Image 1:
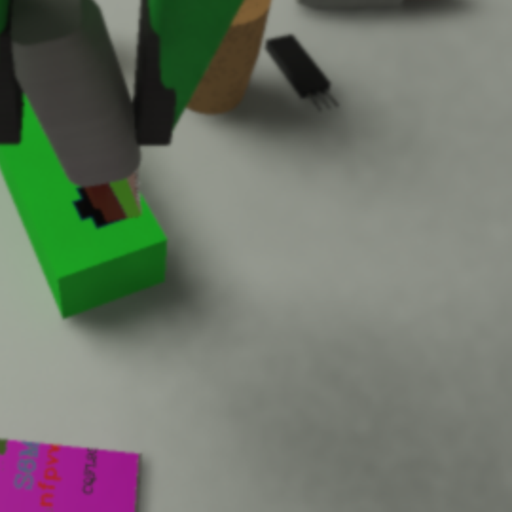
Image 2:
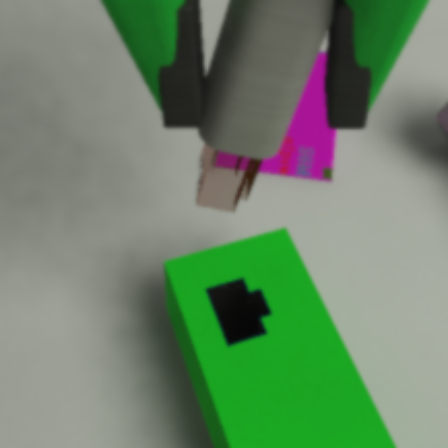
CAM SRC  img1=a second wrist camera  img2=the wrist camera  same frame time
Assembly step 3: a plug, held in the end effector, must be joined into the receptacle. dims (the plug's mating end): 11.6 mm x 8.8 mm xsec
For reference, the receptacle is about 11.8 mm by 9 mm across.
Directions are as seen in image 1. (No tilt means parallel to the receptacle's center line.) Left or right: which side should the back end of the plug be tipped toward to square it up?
Right

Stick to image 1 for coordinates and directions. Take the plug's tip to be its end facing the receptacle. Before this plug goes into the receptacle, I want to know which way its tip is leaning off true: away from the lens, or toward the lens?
Away from the lens

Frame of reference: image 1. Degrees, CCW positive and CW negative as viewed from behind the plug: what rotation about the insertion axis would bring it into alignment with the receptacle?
21°

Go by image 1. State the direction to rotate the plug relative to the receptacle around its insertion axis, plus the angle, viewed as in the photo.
counterclockwise, 21°

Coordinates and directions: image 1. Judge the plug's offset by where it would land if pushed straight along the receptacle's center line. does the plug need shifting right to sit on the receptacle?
no

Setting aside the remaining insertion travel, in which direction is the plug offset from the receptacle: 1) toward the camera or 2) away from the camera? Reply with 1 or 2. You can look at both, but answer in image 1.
1

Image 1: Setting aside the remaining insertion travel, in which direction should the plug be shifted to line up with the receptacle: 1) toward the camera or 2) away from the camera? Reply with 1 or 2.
2

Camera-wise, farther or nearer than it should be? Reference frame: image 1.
Nearer
